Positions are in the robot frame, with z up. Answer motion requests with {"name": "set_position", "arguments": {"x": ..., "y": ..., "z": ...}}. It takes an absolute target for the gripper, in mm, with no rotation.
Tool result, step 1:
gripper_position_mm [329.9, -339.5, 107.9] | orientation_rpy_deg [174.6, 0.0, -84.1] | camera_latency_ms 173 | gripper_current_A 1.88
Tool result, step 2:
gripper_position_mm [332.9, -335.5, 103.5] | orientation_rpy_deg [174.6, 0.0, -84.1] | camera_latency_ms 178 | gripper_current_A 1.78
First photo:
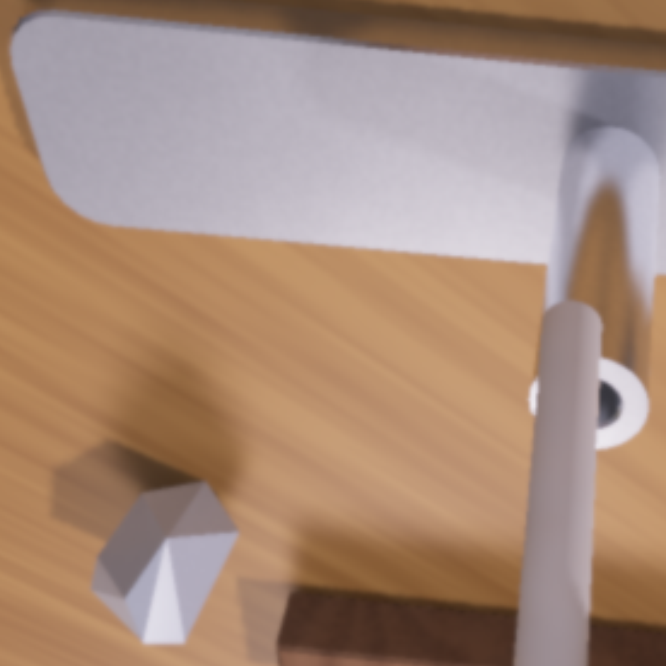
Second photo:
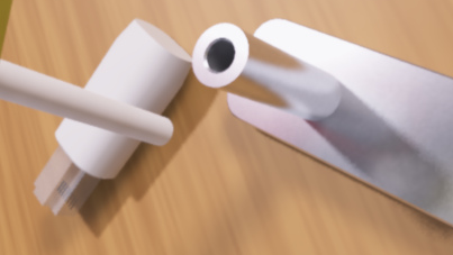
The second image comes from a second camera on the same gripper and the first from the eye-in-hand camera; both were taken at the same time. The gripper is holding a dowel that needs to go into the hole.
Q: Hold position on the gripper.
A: {"name": "set_position", "arguments": {"x": 332.9, "y": -335.5, "z": 103.5}}
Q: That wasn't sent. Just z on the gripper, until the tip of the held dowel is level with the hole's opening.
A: {"name": "set_position", "arguments": {"x": 332.9, "y": -335.5, "z": 96.6}}
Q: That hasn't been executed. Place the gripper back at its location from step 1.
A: {"name": "set_position", "arguments": {"x": 329.9, "y": -339.5, "z": 107.9}}
